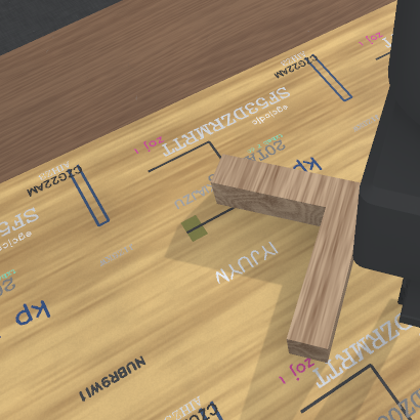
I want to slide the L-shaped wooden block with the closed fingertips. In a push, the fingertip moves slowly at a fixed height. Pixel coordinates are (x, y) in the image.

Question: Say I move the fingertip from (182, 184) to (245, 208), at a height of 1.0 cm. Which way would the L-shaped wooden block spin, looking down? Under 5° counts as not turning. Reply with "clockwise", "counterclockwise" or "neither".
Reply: neither

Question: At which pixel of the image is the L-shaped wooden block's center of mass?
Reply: (307, 234)

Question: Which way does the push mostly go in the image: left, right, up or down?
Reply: right
